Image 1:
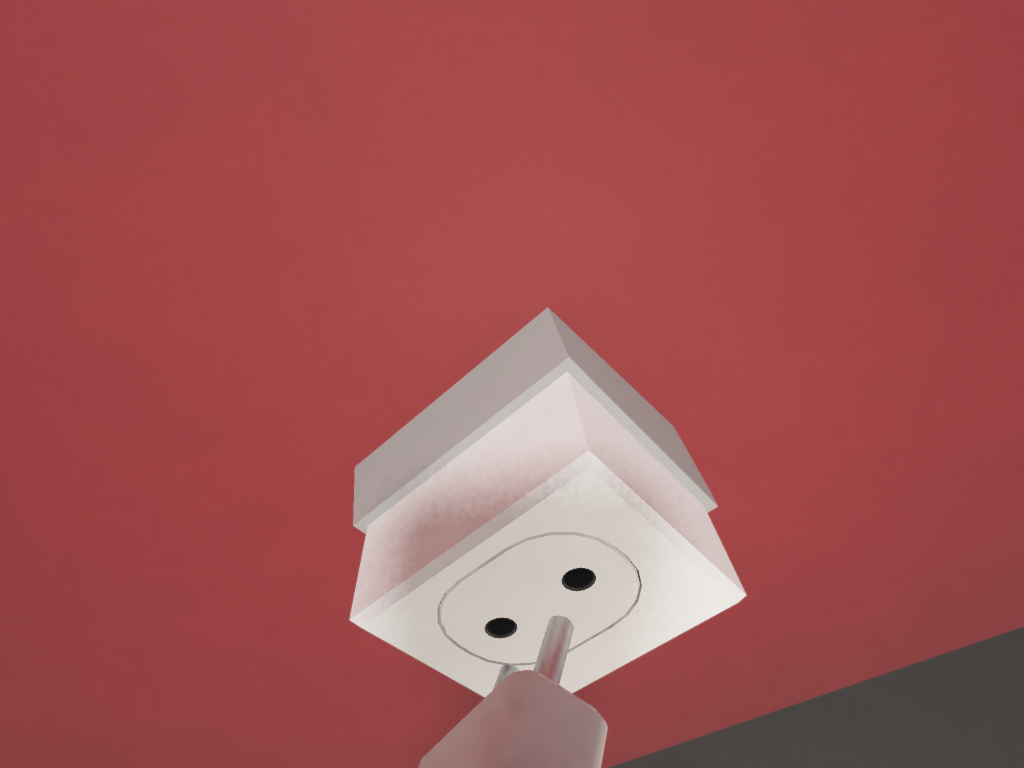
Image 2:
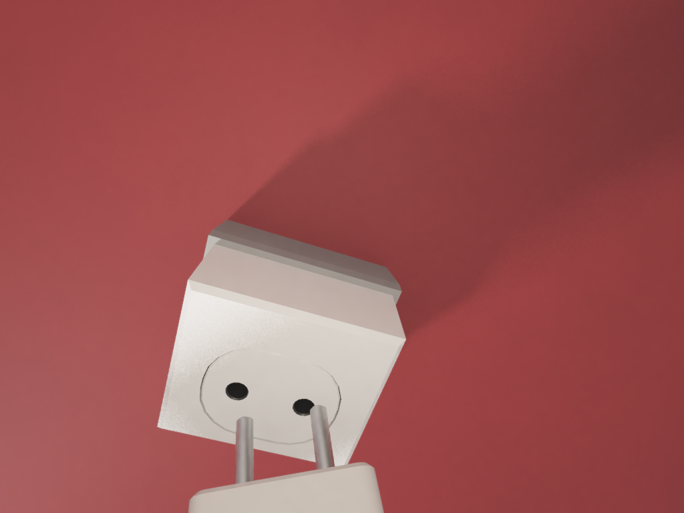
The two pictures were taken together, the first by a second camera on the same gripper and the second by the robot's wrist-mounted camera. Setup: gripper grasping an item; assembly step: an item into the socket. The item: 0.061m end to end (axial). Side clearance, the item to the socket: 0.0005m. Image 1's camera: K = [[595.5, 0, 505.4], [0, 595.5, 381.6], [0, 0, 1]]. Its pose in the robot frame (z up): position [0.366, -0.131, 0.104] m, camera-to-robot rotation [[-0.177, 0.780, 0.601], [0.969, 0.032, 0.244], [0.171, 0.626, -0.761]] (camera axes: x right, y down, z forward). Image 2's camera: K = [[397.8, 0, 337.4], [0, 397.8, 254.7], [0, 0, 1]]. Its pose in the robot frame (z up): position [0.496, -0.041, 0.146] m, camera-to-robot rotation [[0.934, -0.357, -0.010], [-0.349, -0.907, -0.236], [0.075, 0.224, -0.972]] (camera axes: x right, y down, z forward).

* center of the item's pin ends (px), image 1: (535, 647)
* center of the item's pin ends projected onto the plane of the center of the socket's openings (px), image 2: (284, 396)

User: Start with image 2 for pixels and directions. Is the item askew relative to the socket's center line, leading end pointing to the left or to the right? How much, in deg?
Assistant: 12° left

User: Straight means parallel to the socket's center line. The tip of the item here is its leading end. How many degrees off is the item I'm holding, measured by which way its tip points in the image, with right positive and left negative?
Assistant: -12°
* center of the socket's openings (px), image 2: (270, 399)
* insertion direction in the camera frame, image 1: [-0.05, -0.53, 0.85]

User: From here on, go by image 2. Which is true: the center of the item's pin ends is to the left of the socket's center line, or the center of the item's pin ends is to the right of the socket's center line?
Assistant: right

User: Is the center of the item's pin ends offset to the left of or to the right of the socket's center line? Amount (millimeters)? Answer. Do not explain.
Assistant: 3.5 mm right
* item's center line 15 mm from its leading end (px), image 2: (285, 475)
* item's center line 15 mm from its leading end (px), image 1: (510, 726)

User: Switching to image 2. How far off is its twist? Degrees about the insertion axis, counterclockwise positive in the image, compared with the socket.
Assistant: +21

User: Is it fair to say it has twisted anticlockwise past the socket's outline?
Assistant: Yes

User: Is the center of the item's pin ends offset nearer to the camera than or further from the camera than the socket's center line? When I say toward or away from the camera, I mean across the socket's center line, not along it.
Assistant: nearer
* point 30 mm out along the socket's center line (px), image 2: (251, 503)
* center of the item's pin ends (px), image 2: (281, 413)
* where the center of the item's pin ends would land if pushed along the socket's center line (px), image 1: (532, 617)
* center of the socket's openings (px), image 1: (538, 604)

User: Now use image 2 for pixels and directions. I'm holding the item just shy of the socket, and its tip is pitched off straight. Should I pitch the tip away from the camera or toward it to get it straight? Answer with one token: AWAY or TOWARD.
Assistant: AWAY

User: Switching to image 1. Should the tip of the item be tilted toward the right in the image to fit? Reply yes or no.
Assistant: no

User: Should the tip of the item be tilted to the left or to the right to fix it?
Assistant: The tip should be tilted to the left.

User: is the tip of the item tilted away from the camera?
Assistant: yes

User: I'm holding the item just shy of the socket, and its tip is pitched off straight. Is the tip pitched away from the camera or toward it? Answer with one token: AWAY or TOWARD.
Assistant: AWAY
